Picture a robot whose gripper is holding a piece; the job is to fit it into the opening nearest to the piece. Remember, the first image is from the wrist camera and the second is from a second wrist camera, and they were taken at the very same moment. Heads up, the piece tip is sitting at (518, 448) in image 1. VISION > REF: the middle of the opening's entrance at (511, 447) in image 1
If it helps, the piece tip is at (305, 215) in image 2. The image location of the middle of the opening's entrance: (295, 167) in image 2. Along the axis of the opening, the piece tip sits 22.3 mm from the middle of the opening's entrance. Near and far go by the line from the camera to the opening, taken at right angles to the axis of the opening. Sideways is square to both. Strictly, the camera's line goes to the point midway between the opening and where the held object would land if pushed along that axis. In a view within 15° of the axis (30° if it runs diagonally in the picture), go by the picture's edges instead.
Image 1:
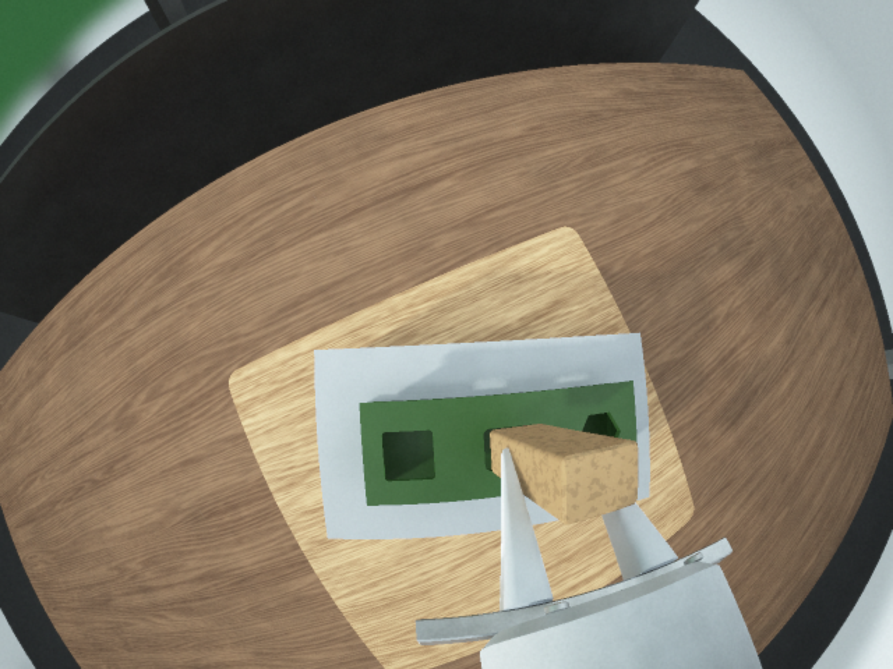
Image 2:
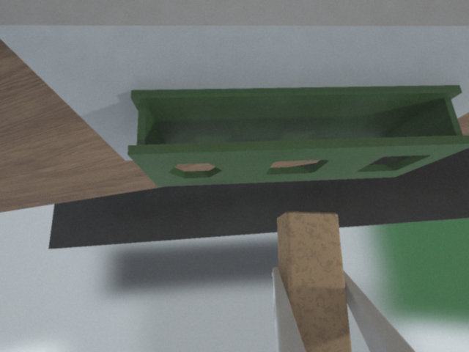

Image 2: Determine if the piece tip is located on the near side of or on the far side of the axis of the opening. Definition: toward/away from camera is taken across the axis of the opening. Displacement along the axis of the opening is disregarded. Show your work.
Image 2: tip at (305, 215), opening at (295, 167)
Image 1: tip at (518, 448), opening at (511, 447)
Let g be the gap along the axis, d the offset away from image 2's camera, and s the offset to the right in image 2
s ≈ 1.5 mm
In image 2 it looks 22.5 mm out along the axis: 0.96 g + 0.29 d = 22.5
In image 1 it looks 2.6 mm out along the axis: 0.3 g - 0.77 d - 0.57 s = 2.6
Solving: g = 22.2 mm, d = 4.2 mm
Answer: far side
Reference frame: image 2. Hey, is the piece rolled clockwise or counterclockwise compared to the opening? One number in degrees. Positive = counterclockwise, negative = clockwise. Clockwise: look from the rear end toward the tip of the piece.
+1
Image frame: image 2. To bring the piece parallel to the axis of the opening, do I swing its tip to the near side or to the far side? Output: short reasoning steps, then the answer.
Tip at (305, 215)
50 mm back along its center line: (313, 337)
If it were straight, that would be at (322, 336)
The difference has a component of 2.3 px to the near side
At about 0.87 px/mm, that's 2.3 / 0.87 = 2.6 mm
Its rear end leans asin(2.6 / 50) = 3° that way, so its tip points to the far side
Answer: near side
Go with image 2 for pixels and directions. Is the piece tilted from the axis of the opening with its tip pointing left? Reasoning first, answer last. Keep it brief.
Tip at (305, 215)
50 mm back along its center line: (313, 337)
If it were straight, that would be at (322, 336)
The difference has a component of 8.8 px left
At about 2.56 px/mm, that's 8.8 / 2.56 = 3.4 mm
Its rear end leans asin(3.4 / 50) = 4° that way, so its tip points right
Answer: no
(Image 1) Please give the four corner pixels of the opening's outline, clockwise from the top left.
(483, 429), (535, 423), (537, 464), (485, 471)
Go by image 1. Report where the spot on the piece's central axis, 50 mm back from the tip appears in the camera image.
(582, 474)
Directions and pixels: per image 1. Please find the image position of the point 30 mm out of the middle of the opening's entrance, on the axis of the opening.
(531, 458)
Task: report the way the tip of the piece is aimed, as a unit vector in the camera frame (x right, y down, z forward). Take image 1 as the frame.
[-0.15, 0.16, 0.97]
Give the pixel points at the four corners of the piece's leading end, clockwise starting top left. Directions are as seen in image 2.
(278, 217), (286, 211), (336, 212), (321, 218)
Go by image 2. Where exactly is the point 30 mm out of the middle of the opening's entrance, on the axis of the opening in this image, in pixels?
(304, 231)
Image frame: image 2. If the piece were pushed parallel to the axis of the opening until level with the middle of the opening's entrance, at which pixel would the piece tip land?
(299, 169)
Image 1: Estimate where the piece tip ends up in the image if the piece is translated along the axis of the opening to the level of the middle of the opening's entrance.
(504, 441)
